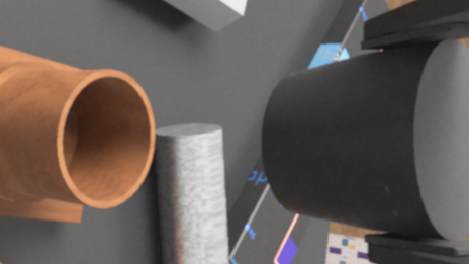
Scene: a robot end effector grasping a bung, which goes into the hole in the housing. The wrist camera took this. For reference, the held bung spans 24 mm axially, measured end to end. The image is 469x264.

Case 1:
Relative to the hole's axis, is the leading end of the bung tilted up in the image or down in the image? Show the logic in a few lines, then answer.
Leading end at (301,143)
20 mm back along its center line: (428,140)
If it were straight, that would be at (428,152)
The difference has a component of 12.4 px up in the image
At about 7.11 px/mm, that's 12.4 / 7.11 = 1.7 mm
Its tail end leans asin(1.7 / 20) = 5° that way, so its leading end points down in the image
Final answer: down
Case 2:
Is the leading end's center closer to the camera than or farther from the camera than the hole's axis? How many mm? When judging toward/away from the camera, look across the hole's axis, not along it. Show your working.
Leading end at (301,143), hole at (109,139)
Gap along the axis ≈ 47.9 mm
Pushed straight in, it lands at (92,127)
Its miss has a component of 17.6 px closer to the camera
Scale that way ≈ 3.41 px/mm
Offset = 17.6 / 3.41 = 5.2 mm
Final answer: 5.2 mm closer
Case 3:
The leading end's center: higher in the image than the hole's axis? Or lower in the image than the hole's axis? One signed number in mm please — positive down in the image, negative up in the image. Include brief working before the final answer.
Leading end at (301,143), hole at (109,139)
Gap along the axis ≈ 47.9 mm
Pushed straight in, it lands at (92,127)
Its miss has a component of 10.1 px up in the image
Scale that way ≈ 4.82 px/mm
Offset = 10.1 / 4.82 = 2.1 mm
Final answer: -2.1
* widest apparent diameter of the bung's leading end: 142 px
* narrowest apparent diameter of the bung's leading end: 75 px
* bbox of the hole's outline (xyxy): [62, 76, 150, 201]
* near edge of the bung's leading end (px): (261,139)
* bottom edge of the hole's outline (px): (103,201)
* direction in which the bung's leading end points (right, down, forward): [-0.69, 0.01, 0.72]
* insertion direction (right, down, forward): [-0.69, -0.08, 0.72]
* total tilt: 5 deg
